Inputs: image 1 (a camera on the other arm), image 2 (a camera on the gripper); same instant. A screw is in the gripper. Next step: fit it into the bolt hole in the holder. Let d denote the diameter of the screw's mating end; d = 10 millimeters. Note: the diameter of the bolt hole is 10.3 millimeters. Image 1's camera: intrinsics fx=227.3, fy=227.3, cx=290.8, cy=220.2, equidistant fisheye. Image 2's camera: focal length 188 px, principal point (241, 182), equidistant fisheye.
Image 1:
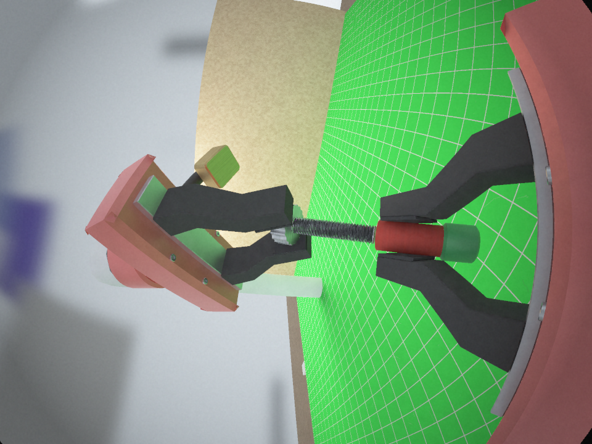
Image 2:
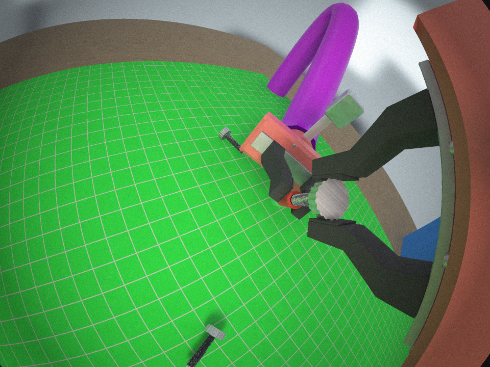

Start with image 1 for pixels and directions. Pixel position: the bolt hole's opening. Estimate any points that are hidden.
(377, 235)
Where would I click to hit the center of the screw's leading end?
(375, 234)
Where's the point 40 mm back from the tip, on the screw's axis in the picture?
(304, 226)
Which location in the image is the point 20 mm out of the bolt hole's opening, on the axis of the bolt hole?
(340, 231)
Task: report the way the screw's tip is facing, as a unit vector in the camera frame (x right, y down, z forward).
[0.88, 0.10, -0.46]
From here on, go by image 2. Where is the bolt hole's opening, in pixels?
(295, 199)
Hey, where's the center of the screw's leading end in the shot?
(296, 200)
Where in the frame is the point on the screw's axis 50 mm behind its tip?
(328, 199)
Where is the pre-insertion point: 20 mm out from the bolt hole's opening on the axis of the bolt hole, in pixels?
(305, 200)
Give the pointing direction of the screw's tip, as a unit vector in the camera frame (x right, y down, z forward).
[-0.10, 0.09, 0.99]
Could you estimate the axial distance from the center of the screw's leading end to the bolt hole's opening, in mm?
1.3 mm
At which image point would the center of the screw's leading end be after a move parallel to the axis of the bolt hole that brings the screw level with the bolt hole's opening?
(295, 199)
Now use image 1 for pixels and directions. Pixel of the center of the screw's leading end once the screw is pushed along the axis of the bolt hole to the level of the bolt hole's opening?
(377, 235)
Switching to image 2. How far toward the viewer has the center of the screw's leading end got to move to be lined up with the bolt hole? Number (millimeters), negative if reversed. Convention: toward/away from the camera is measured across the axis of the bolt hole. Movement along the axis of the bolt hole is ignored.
0.0
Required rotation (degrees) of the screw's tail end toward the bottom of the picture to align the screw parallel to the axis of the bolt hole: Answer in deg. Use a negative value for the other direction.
2.5
